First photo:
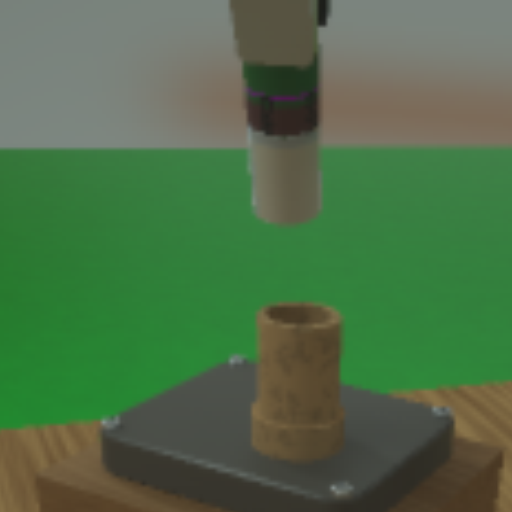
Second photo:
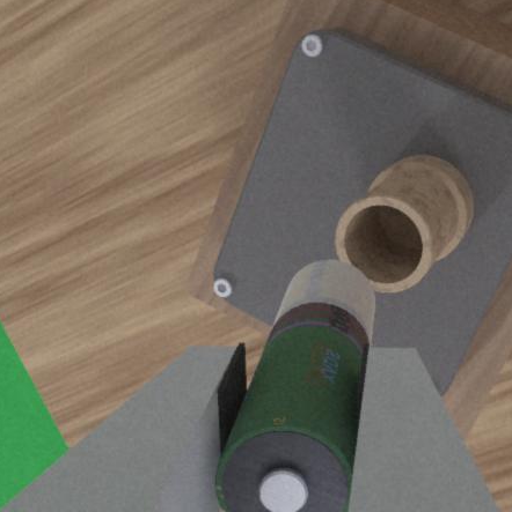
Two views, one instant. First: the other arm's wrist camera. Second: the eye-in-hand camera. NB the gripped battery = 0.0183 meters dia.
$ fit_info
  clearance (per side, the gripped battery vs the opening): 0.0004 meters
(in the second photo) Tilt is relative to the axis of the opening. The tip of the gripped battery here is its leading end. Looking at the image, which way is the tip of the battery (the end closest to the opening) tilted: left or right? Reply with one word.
left
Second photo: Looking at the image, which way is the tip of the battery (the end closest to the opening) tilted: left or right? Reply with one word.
left
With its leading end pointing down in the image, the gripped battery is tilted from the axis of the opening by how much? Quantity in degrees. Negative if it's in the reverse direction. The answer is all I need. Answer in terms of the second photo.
-1
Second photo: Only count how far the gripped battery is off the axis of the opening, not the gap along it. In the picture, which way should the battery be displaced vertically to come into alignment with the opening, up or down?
Up
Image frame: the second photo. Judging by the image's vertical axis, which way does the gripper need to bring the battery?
Up
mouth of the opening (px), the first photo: x=299, y=314
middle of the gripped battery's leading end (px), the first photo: x=287, y=209
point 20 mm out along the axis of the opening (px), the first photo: x=301, y=240
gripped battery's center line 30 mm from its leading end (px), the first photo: x=282, y=92
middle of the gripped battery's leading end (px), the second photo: x=330, y=301
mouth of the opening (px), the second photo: x=383, y=244
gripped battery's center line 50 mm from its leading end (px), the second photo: x=299, y=428
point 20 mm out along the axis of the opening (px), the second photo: x=355, y=271
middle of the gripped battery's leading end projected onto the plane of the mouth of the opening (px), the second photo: x=371, y=261
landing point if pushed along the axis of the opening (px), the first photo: x=286, y=309
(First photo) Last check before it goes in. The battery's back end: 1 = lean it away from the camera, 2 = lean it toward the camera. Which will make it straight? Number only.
1
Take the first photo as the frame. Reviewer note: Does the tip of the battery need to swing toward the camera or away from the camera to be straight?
The tip needs to swing 15° toward the camera.
